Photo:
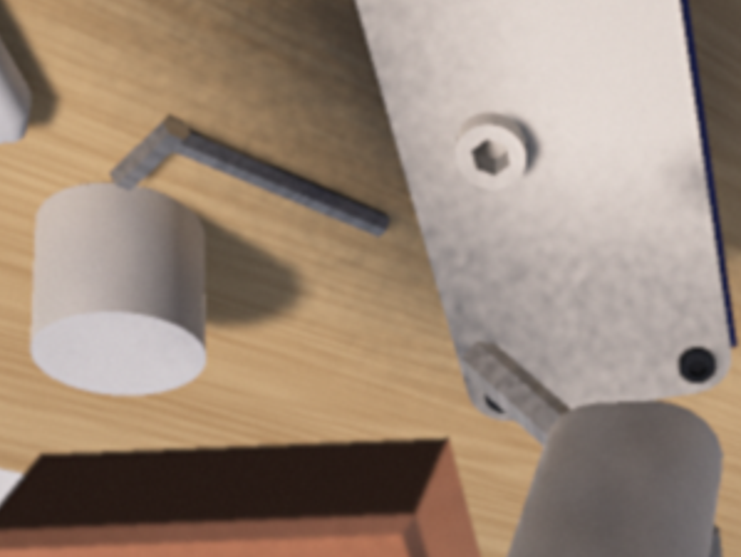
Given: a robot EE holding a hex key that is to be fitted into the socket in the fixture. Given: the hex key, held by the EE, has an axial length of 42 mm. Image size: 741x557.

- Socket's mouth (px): [490, 157]
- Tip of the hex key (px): [479, 358]
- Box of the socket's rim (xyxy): [471, 139, 509, 175]
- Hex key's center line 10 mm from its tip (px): [527, 401]
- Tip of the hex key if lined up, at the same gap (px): [482, 365]
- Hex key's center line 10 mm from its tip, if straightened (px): [476, 409]
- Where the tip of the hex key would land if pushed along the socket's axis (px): [488, 151]
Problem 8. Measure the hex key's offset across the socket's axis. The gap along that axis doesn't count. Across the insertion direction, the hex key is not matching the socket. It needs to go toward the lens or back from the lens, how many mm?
Back from the lens, 0.8 mm.
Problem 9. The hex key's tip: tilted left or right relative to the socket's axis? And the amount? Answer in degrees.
30.2° left
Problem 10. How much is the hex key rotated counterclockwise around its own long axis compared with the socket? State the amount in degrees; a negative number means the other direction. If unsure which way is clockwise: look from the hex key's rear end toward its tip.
-0.9
